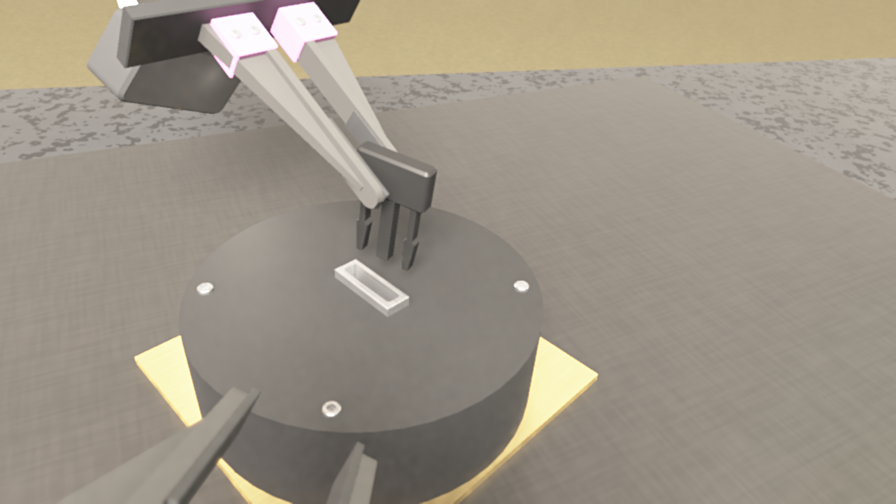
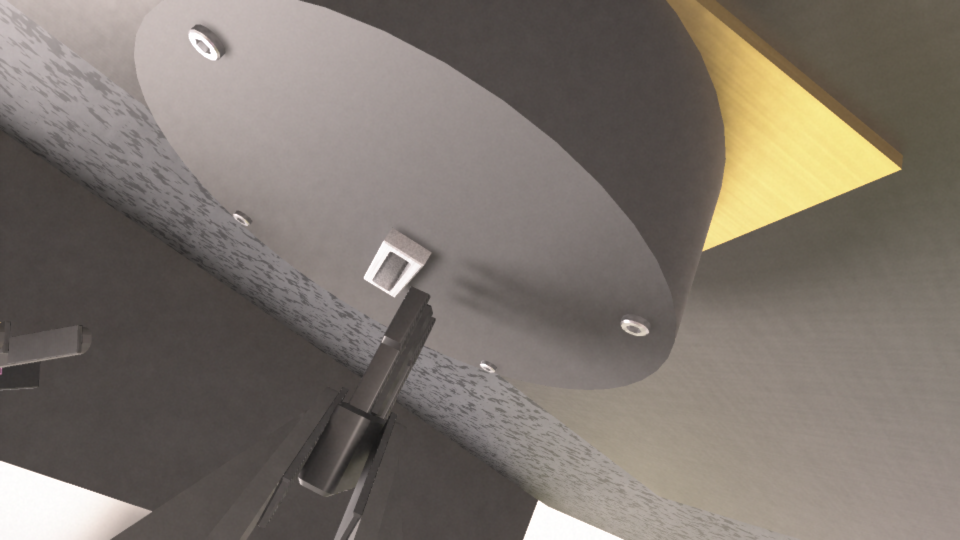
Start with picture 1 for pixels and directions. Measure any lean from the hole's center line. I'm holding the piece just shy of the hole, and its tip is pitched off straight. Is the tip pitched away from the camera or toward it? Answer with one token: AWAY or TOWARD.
AWAY

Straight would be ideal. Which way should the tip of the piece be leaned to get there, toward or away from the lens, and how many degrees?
Toward the lens, 2°

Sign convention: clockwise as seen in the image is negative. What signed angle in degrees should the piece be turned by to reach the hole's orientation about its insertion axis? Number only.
-19

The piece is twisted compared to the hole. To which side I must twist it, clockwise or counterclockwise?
Clockwise

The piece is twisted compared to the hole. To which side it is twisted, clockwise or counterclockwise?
Counterclockwise

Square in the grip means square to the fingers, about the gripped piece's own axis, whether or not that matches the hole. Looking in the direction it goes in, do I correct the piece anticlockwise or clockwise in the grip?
clockwise

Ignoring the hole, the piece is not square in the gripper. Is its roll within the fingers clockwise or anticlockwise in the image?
Anticlockwise

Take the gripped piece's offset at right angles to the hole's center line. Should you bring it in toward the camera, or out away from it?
In toward the camera

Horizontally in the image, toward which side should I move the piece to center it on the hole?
The left.

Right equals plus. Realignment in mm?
-5 mm

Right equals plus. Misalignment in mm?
5 mm

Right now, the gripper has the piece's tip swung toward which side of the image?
Left
